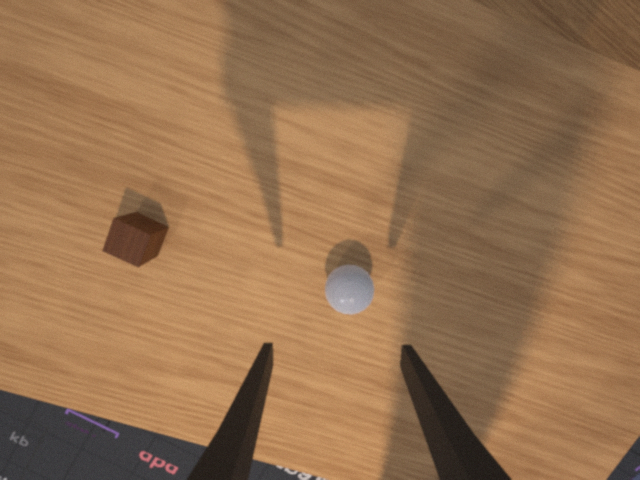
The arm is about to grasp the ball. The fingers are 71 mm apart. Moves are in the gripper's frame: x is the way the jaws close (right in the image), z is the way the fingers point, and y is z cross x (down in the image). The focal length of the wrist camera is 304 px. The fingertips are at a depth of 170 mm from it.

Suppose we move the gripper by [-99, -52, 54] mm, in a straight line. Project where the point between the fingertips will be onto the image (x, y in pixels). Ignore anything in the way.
[190, 237]

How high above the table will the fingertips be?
20 mm

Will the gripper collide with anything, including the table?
Yes.
